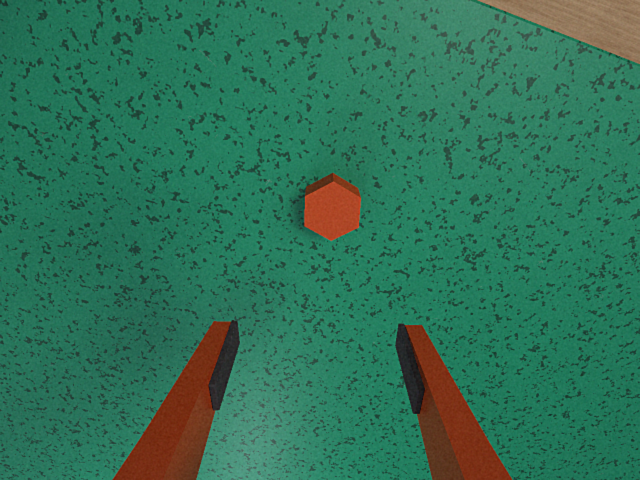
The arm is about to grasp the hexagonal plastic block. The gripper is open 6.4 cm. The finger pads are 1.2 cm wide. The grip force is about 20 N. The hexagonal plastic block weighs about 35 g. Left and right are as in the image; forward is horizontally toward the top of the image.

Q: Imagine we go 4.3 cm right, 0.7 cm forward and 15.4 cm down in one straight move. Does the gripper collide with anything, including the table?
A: Yes
